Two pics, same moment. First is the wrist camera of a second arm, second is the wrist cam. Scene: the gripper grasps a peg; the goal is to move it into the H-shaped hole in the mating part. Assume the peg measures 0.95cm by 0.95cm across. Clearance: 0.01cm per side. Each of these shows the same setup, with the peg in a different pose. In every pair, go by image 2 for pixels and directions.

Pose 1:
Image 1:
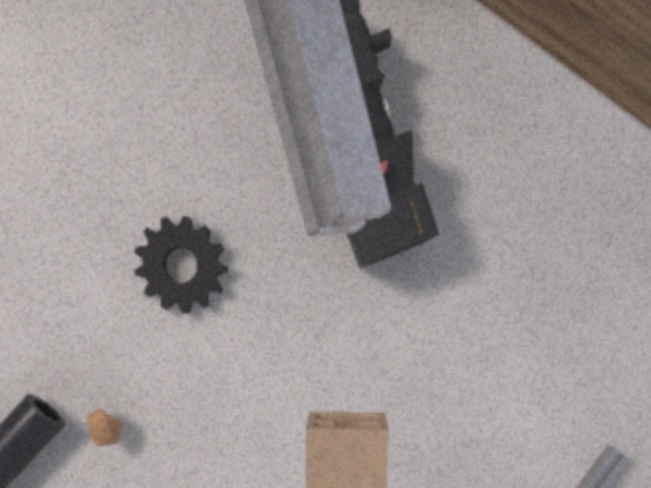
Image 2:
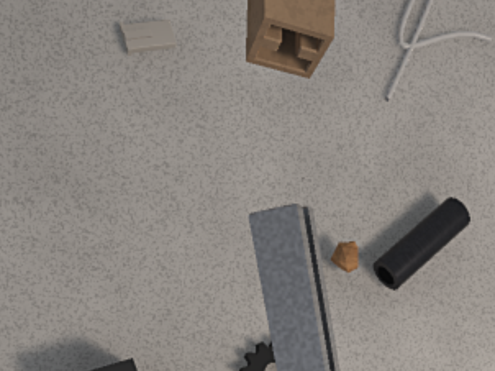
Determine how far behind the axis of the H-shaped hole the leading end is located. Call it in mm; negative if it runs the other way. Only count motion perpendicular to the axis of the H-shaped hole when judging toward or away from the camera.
2.5
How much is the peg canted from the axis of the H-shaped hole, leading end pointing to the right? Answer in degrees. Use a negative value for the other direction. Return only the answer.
-12
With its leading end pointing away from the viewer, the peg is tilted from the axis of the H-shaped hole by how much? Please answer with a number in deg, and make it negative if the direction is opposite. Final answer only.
-16

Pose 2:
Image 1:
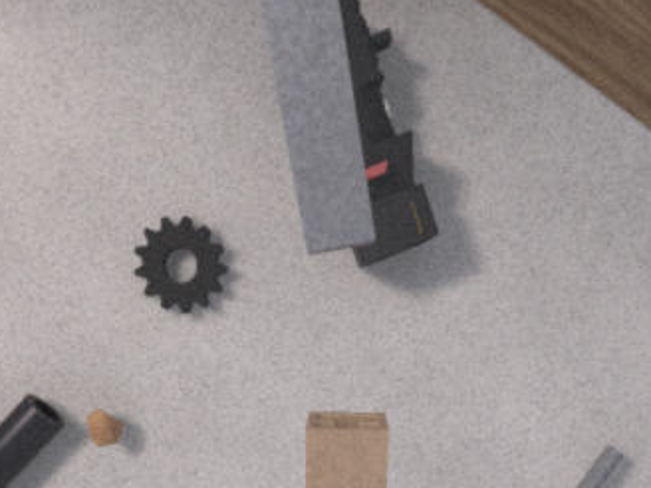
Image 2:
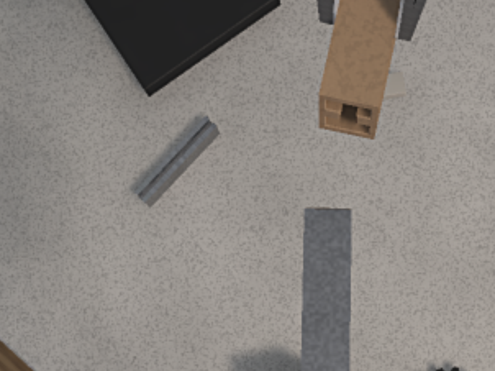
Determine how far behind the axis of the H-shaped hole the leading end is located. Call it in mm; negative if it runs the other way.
-8.4
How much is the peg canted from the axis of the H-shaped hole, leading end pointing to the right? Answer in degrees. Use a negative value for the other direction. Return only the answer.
-11
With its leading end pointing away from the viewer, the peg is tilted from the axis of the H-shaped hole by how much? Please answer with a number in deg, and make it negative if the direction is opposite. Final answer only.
1

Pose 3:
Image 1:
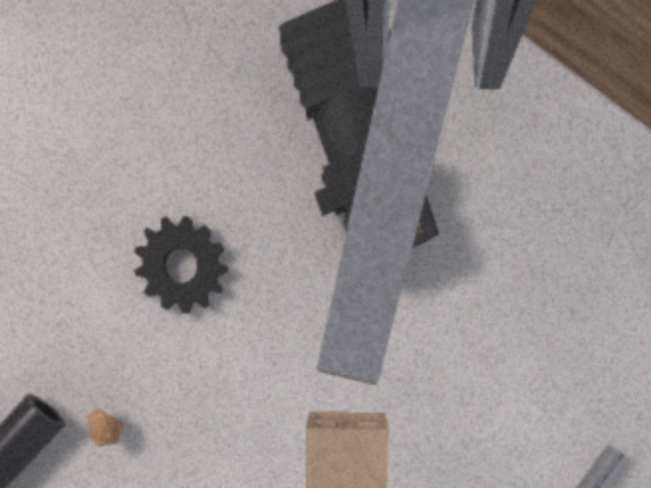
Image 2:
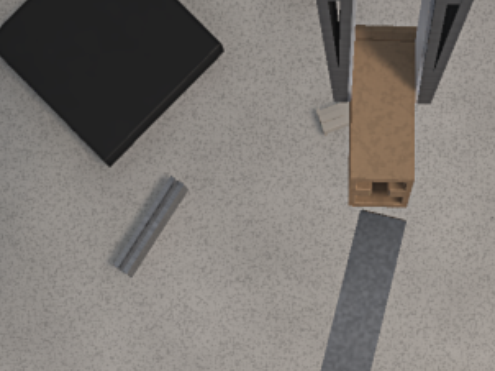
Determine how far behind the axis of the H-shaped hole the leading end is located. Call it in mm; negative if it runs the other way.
-3.6
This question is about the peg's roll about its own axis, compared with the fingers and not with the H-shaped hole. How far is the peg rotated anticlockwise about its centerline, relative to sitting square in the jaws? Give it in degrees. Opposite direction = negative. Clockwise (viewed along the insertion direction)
0
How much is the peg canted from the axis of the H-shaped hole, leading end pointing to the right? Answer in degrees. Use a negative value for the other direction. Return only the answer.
13
